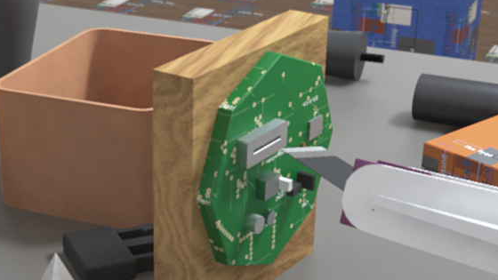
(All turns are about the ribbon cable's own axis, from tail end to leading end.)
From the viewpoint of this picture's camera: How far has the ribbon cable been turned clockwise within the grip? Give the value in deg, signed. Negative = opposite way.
-16
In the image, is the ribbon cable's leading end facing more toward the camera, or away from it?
away
